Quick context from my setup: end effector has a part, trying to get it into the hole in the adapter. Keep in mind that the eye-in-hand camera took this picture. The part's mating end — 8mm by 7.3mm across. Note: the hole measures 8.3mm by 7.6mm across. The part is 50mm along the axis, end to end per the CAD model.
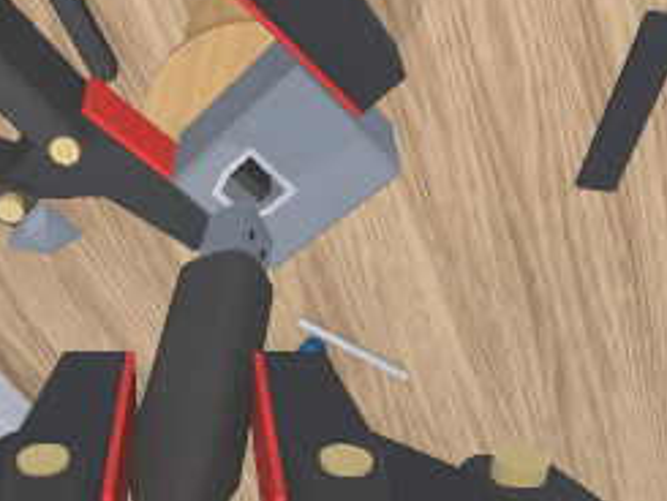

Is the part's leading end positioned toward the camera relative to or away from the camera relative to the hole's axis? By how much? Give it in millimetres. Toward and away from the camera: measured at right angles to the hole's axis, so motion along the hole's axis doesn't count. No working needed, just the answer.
toward, 1.2 mm

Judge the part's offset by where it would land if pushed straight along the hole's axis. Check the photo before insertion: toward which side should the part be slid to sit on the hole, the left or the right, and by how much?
The right, 1.4 mm

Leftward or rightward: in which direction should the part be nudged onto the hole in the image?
Rightward

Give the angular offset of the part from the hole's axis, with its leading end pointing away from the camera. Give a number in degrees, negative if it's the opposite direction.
-5

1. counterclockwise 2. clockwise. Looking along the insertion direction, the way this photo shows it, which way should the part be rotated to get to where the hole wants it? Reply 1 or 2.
1
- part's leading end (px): (239, 225)
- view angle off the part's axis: 39°
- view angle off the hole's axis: 32°
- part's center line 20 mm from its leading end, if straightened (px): (234, 315)
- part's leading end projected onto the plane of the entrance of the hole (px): (242, 181)
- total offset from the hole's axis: 1.8 mm
